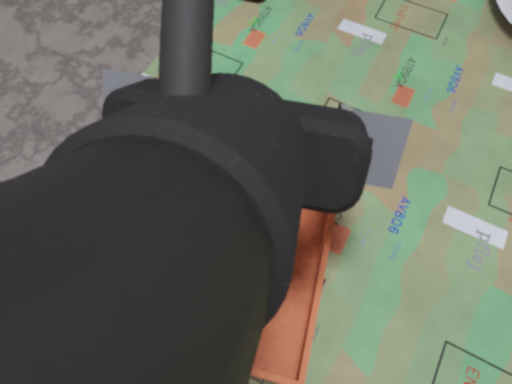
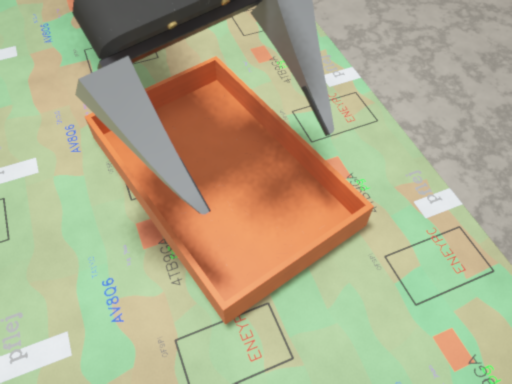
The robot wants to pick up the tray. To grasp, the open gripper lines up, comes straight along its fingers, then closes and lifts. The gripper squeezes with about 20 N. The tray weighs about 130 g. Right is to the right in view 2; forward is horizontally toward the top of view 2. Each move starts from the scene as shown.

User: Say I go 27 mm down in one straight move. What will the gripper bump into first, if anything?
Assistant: Nothing

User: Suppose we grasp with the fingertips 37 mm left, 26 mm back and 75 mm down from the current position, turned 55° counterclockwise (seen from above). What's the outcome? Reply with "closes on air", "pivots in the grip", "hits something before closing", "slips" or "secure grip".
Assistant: pivots in the grip

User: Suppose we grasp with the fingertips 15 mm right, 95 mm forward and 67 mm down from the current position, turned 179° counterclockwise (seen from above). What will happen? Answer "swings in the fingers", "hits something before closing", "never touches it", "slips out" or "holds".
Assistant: holds

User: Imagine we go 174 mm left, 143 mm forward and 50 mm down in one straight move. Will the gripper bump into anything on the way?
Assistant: No
